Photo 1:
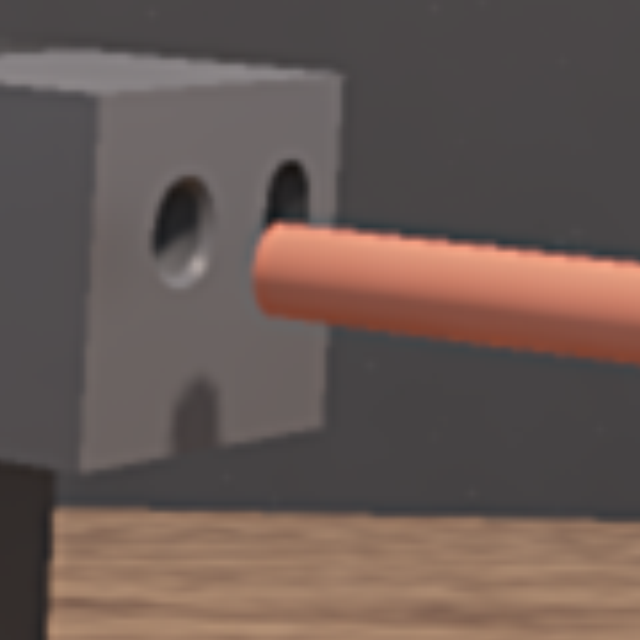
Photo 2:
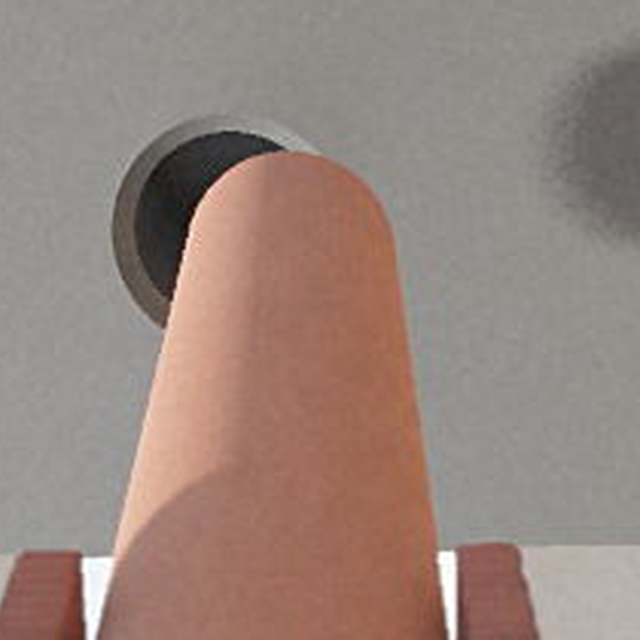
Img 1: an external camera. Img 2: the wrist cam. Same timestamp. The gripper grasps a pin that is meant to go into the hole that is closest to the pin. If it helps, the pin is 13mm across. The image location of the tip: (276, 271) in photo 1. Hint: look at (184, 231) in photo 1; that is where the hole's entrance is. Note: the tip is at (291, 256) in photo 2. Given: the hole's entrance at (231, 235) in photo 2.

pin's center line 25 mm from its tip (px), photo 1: (438, 290)
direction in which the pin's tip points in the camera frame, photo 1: [-0.77, -0.11, 0.63]
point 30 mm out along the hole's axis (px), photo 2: (215, 369)
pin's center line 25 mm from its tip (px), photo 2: (286, 359)
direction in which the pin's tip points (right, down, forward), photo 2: [-0.03, -0.42, 0.91]
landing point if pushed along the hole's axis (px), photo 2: (293, 202)
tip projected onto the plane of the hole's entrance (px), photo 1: (191, 260)
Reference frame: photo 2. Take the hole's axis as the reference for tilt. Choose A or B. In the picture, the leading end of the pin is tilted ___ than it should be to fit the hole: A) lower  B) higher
A
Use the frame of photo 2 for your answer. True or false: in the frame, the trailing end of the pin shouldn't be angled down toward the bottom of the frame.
False
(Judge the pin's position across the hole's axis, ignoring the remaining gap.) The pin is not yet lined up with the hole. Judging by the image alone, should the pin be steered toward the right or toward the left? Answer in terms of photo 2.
Toward the left
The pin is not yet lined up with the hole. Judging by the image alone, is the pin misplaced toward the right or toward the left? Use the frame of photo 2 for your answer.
Toward the right
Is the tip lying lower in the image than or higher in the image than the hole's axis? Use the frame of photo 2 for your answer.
higher
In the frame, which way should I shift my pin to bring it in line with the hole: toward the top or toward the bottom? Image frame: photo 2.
bottom
